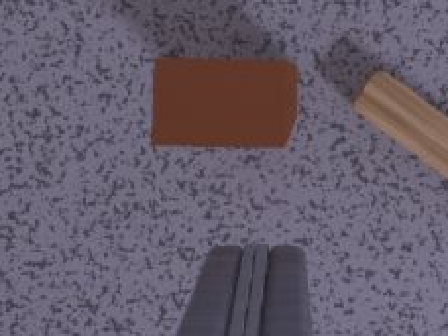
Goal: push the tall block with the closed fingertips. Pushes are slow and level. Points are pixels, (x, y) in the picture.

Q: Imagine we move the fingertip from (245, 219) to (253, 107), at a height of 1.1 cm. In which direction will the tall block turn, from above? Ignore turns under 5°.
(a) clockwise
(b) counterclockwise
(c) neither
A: c
